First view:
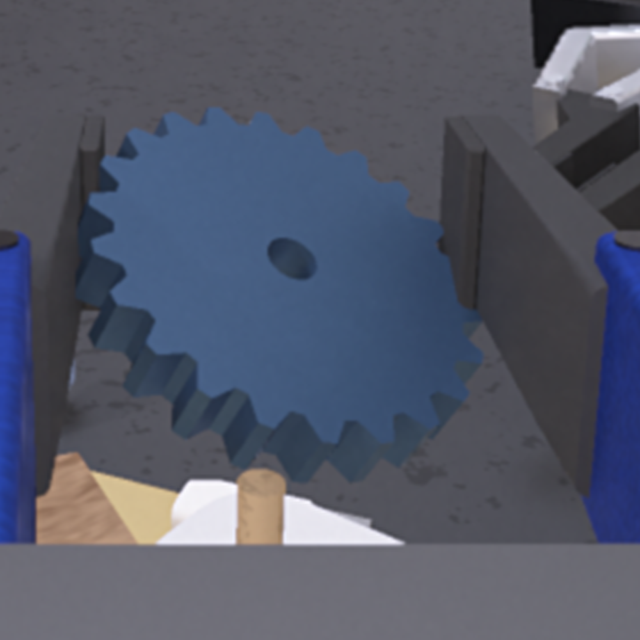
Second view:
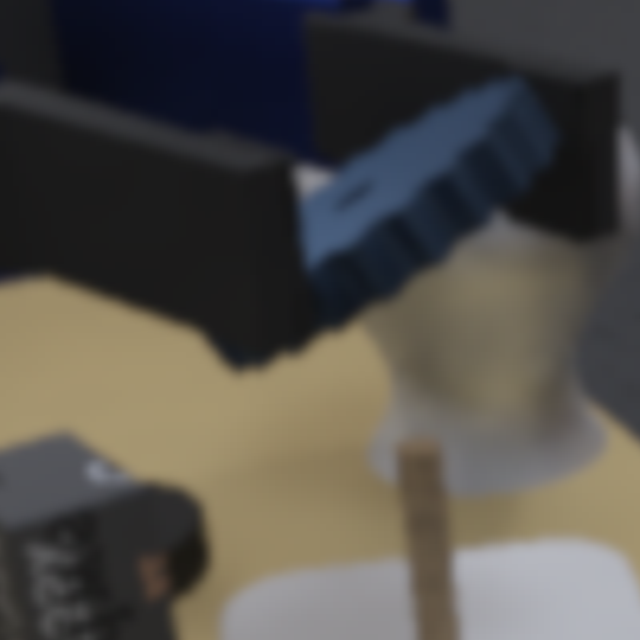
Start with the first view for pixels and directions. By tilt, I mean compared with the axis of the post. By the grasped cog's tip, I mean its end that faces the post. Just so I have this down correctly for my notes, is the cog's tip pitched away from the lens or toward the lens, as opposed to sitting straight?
Away

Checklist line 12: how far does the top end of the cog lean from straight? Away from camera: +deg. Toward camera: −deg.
-21°

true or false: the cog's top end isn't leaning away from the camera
true

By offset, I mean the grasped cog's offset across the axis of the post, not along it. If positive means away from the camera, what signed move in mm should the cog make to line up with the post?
+1.2 mm

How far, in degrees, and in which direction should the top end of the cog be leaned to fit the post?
22° to the left

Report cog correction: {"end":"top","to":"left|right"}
{"end":"top","to":"left"}
